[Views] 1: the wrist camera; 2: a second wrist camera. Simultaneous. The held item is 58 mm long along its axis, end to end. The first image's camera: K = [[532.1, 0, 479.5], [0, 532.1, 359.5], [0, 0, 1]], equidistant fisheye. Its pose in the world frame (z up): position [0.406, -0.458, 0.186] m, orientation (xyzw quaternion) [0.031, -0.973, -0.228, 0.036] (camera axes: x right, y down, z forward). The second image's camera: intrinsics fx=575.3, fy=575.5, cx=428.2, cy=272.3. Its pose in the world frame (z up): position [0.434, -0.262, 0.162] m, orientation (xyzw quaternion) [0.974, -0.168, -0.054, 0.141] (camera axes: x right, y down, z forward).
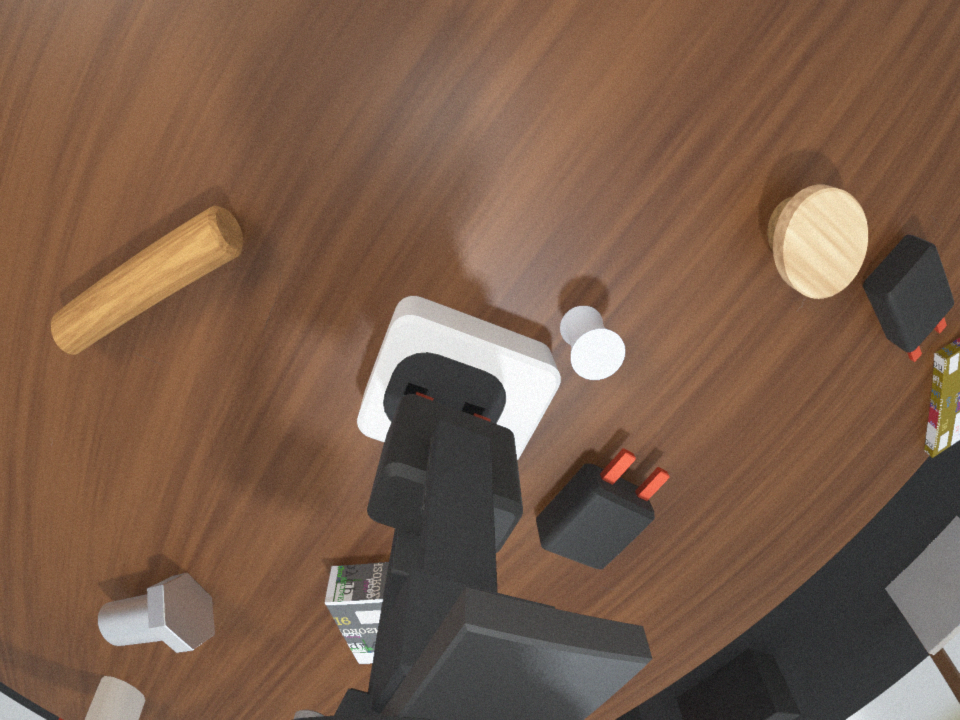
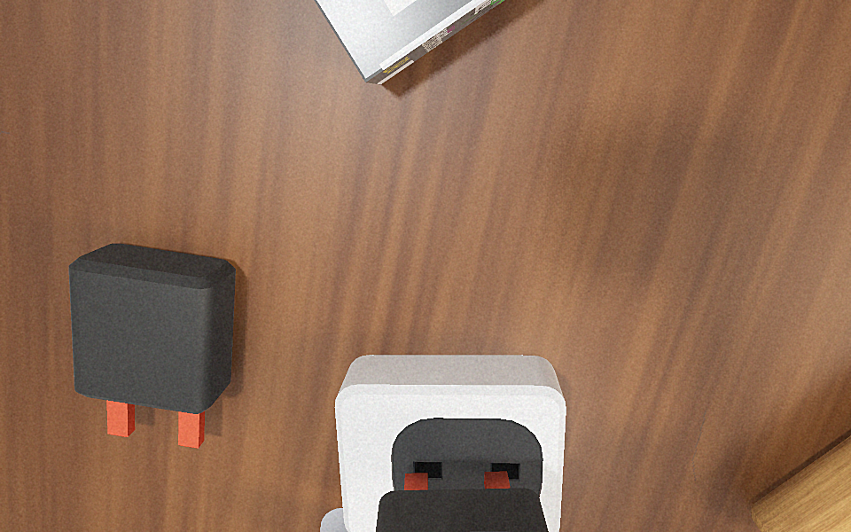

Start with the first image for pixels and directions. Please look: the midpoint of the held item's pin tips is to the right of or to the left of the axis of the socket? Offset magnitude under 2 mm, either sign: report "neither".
Right

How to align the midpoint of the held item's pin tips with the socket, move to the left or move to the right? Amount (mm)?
Left, 2.7 mm

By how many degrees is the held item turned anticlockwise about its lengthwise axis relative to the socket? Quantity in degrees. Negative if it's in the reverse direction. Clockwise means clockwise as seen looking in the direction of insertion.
0

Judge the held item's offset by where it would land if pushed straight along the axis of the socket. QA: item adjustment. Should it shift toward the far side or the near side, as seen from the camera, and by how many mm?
Near side, 1.3 mm

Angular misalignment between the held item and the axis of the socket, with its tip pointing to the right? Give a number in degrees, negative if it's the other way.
3

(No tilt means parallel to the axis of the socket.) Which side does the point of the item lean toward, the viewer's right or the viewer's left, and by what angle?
The viewer's right, 3°

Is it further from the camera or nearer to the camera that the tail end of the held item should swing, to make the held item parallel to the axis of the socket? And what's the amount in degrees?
Further, 2°
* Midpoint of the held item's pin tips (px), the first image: (452, 409)
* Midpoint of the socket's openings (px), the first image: (444, 402)
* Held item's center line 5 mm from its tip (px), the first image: (451, 416)
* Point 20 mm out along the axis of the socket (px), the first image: (444, 433)
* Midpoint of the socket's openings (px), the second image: (466, 471)
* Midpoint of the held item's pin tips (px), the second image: (456, 477)
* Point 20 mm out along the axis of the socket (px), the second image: (466, 521)
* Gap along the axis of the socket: 2.9 mm
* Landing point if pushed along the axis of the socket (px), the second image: (456, 470)
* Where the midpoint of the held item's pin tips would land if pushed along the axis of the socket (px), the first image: (451, 405)

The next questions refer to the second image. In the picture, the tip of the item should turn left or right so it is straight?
right

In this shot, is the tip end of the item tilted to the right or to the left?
It's tilted to the left.
